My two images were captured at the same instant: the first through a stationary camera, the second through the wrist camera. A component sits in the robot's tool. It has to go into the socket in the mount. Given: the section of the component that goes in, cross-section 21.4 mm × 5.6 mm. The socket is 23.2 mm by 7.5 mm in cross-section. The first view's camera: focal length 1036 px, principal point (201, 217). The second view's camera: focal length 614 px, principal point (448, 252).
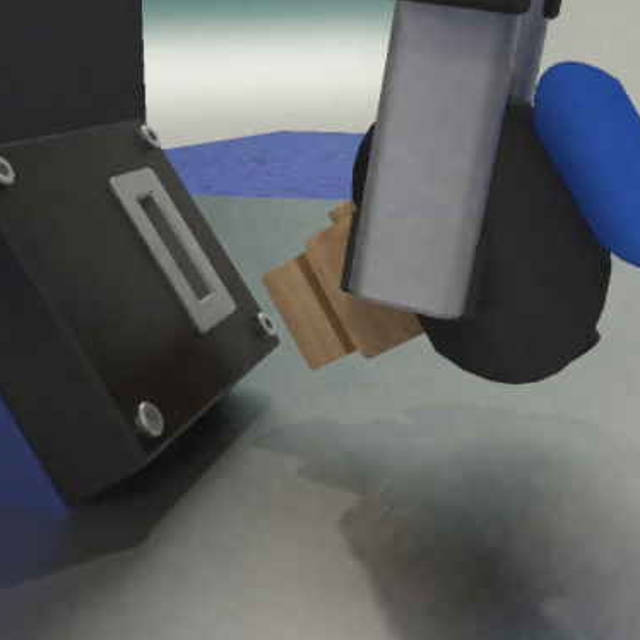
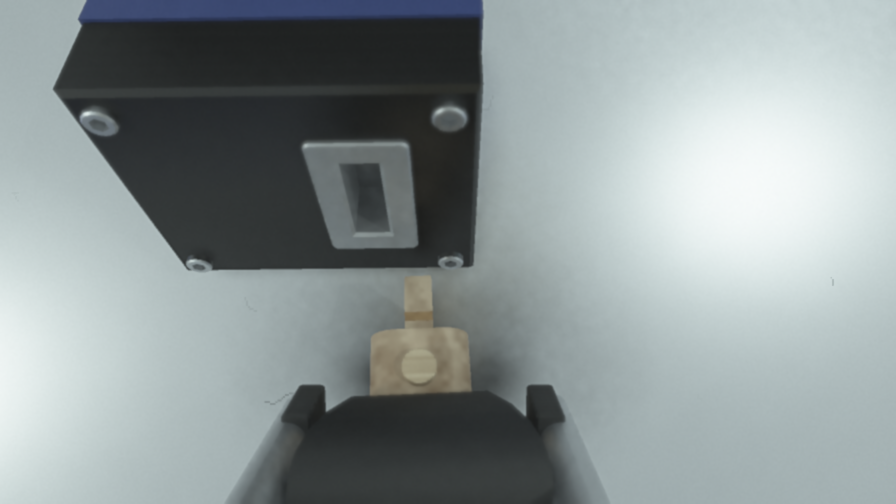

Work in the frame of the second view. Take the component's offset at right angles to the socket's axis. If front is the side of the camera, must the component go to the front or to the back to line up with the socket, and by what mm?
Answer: To the front, 23.5 mm.
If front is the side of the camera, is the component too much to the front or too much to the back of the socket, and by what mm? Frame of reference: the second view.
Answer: Too much to the back, 23.5 mm.
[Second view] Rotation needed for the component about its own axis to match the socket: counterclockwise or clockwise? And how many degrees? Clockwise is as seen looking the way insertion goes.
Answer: 1 degree counterclockwise
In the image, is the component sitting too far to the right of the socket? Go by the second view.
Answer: Yes
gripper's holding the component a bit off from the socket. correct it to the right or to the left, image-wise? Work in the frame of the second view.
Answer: to the left
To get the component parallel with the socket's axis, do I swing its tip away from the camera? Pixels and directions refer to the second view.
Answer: Yes
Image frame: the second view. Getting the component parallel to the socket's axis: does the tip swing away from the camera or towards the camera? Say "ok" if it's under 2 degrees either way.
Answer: Away
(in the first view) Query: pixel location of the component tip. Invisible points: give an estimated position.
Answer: (289, 321)
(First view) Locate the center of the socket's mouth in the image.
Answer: (176, 245)
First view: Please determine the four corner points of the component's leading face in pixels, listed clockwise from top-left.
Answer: (261, 279), (269, 274), (316, 362), (309, 369)
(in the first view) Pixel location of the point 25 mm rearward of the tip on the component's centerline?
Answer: (397, 266)
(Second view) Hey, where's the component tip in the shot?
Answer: (419, 295)
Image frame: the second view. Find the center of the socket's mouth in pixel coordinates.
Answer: (366, 203)
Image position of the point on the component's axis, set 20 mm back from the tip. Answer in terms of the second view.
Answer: (421, 382)
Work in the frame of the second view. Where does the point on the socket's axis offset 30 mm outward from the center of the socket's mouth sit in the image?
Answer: (355, 343)
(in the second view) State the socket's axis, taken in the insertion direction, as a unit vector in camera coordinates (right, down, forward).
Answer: [-0.01, -0.85, 0.52]
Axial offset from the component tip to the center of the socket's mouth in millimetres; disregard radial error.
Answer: 8.0 mm
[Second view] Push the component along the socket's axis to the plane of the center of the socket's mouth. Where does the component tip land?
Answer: (419, 265)
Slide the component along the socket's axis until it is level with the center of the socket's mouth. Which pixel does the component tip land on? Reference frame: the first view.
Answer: (258, 339)
